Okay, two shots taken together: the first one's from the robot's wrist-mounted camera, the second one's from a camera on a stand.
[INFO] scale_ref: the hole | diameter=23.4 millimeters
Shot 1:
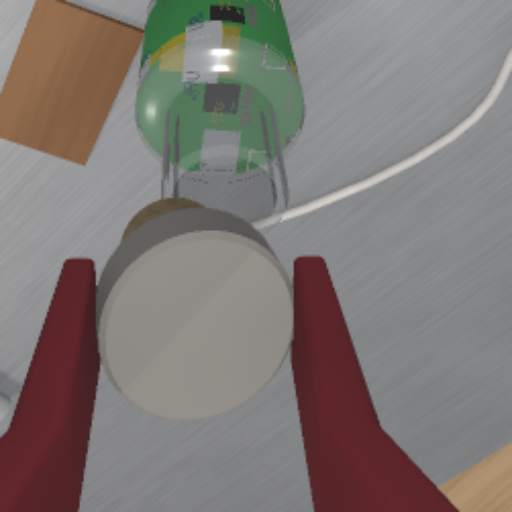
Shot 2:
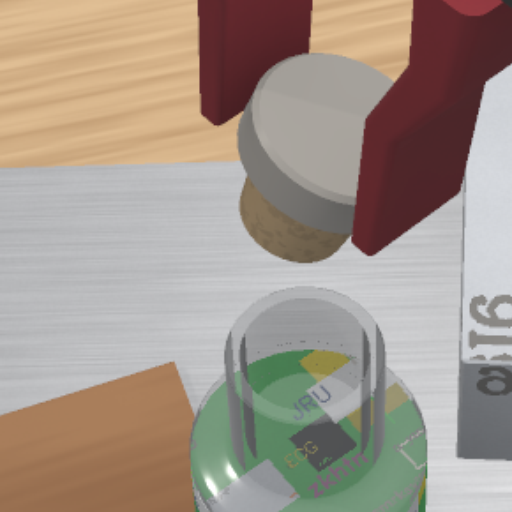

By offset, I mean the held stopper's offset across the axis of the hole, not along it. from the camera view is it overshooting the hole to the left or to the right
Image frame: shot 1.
to the left
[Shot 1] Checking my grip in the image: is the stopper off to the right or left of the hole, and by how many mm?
Left, 11 mm
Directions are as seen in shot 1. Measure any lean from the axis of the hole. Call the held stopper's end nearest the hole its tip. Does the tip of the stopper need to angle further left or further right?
Further right
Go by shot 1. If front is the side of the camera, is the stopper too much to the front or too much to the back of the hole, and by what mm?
Too much to the front, 8 mm.
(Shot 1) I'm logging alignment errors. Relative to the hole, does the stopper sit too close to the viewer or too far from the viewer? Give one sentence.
It sits too close to the viewer.
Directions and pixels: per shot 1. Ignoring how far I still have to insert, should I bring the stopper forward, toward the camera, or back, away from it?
I should bring it back.
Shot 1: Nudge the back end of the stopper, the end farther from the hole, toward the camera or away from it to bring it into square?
Away from it
